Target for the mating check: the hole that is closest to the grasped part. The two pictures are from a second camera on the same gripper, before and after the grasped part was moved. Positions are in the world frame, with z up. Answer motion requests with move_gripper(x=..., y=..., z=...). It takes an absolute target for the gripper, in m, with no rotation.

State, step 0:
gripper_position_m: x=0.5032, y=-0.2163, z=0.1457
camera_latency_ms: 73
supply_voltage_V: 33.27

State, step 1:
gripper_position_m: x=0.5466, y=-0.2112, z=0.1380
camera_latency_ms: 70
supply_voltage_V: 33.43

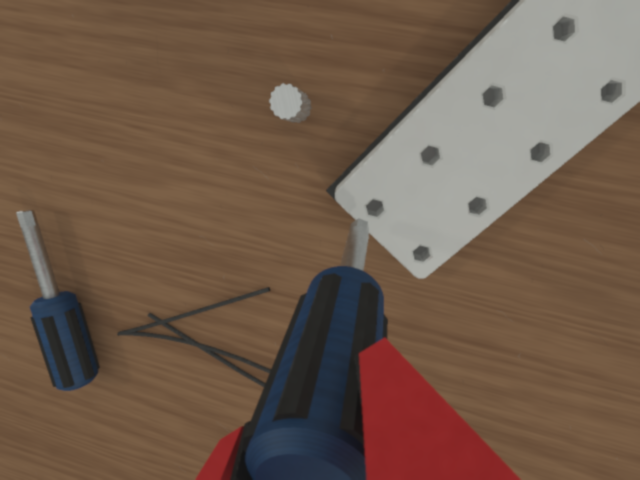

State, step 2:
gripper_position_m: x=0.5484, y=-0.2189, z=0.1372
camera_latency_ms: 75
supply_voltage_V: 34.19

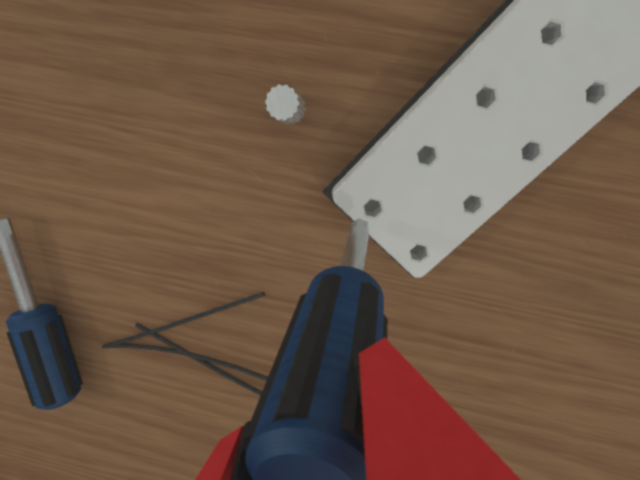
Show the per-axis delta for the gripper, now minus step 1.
x=0.0018, y=-0.0077, z=-0.0008
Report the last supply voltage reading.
34.19 V
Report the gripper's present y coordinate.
-0.2189 m
